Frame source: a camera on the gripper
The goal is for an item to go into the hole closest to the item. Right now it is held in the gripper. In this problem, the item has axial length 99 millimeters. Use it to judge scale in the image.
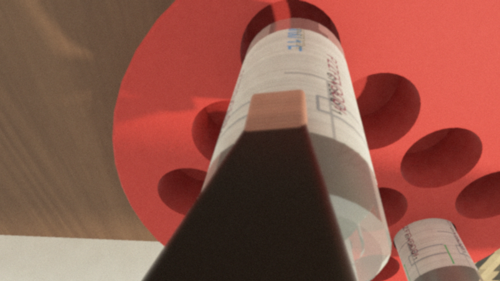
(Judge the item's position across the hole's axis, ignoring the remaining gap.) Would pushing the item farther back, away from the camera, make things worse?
Yes

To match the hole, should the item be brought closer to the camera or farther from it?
Closer

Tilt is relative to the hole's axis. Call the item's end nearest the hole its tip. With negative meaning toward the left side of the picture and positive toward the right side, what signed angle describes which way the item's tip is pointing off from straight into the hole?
+3°

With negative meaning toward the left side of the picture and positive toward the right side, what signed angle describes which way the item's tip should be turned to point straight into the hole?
-3°

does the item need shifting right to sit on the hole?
no

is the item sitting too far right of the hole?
yes

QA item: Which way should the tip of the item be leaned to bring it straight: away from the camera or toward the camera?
The tip should be leaned 3° away from the camera.

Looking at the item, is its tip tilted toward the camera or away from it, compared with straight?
toward
